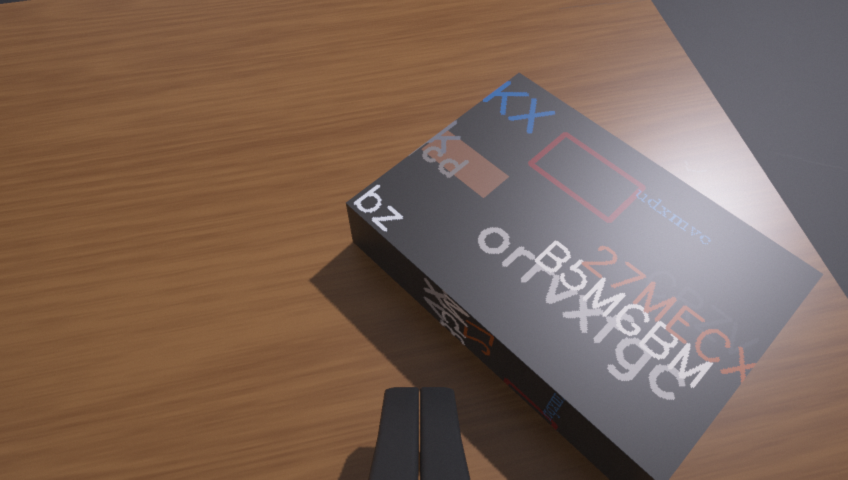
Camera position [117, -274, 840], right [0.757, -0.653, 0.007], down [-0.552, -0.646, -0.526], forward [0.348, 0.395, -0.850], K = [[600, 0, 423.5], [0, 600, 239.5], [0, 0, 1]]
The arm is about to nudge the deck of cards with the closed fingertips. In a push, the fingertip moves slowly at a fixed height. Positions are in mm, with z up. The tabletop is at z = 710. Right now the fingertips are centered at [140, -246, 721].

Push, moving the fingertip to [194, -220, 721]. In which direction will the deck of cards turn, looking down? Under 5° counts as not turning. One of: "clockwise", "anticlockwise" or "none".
clockwise
